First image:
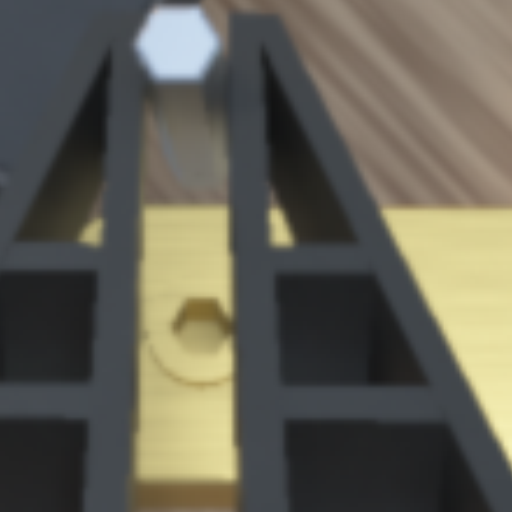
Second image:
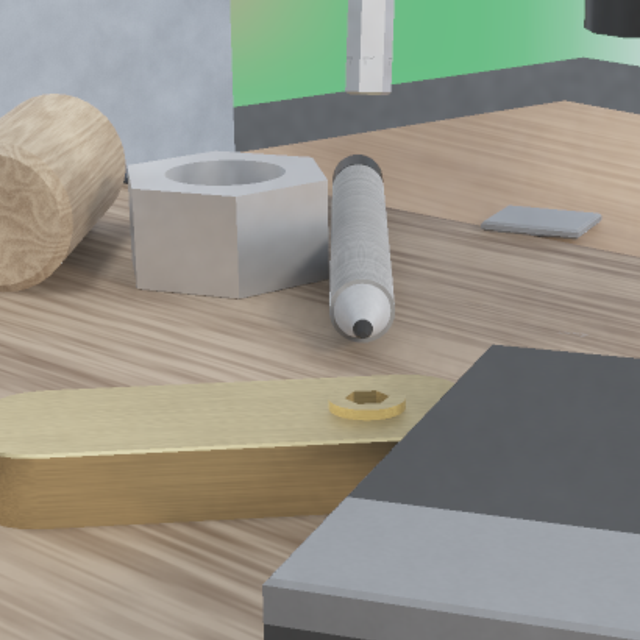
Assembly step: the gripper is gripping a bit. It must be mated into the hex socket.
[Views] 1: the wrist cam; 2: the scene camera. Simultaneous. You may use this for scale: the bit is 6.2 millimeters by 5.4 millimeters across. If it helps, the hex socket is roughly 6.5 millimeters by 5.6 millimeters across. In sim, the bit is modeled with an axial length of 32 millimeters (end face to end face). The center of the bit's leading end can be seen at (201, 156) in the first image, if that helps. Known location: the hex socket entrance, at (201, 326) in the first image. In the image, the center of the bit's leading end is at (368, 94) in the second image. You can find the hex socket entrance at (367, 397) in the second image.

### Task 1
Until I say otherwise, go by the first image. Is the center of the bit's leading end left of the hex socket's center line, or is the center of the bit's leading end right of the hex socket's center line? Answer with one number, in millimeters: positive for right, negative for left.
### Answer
0

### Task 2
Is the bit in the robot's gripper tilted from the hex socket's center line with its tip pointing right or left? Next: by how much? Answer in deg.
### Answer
3° right

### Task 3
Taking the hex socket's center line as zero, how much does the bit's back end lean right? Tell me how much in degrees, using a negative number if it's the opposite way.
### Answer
-3

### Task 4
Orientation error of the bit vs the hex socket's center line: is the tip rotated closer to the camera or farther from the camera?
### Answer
Farther
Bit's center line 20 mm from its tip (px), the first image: (187, 91)
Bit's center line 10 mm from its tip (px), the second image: (370, 18)
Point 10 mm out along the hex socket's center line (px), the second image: (366, 330)
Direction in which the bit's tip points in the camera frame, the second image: [-0.03, 0.98, 0.22]
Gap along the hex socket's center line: 43 mm
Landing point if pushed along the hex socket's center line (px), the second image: (369, 398)
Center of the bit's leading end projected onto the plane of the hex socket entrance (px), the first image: (198, 320)

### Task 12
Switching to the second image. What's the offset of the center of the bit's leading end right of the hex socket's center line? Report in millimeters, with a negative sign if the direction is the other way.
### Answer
0
